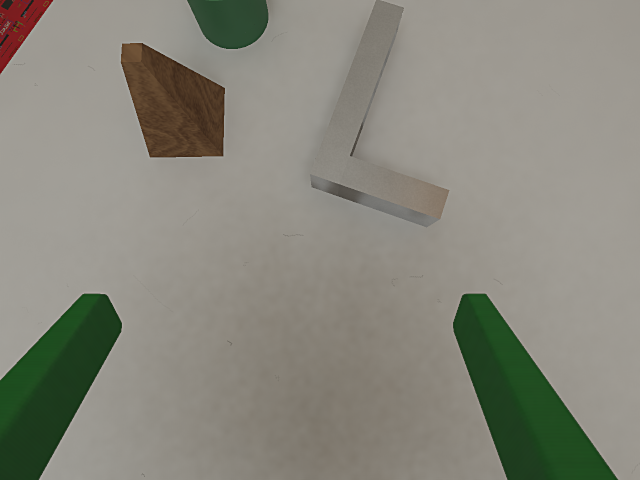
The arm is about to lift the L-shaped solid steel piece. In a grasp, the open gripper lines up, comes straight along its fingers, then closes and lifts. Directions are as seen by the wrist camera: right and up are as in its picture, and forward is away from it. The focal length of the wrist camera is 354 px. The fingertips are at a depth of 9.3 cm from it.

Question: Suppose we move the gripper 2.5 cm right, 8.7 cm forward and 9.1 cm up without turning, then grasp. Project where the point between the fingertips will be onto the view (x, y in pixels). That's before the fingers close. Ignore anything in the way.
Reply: (351, 96)

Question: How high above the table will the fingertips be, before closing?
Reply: 2.2 cm

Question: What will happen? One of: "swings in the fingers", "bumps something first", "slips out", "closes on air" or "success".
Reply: swings in the fingers

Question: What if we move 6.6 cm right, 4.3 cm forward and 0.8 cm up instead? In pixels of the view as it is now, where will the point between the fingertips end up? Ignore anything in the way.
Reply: (466, 266)

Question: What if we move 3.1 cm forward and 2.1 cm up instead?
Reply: (294, 234)
